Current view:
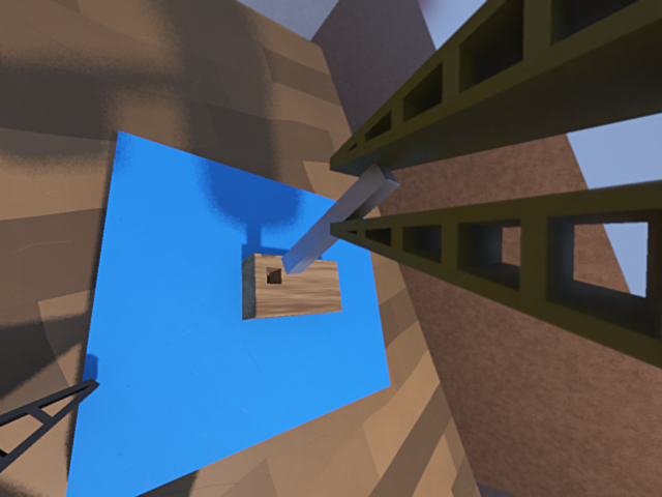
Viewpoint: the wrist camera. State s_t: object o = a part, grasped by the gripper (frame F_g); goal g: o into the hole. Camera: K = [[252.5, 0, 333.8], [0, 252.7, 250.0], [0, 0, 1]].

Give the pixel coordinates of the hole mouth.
(274, 275)
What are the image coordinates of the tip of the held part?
(290, 266)
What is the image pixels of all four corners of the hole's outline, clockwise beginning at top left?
(266, 267), (281, 268), (281, 284), (266, 283)
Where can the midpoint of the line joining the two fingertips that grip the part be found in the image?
(345, 199)
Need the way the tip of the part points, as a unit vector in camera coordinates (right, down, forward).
[-0.63, 0.54, 0.57]
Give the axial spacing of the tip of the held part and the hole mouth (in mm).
21.3
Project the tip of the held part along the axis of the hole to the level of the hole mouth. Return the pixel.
(267, 275)
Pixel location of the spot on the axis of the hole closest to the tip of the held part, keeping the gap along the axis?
(297, 266)
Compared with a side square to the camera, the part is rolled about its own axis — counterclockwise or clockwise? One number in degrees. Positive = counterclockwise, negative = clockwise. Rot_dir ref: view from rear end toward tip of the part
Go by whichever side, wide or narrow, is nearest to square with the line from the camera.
-32
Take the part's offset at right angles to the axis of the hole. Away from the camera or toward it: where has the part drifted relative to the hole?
Toward it
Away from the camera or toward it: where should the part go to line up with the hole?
Away from it
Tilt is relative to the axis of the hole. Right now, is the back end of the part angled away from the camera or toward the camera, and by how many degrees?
Away from the camera, 8 degrees
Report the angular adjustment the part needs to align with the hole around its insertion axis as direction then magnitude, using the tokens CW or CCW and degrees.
CW 7
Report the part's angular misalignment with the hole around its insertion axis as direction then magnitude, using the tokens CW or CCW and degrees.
CCW 7
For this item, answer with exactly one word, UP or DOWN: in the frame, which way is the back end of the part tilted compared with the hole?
UP
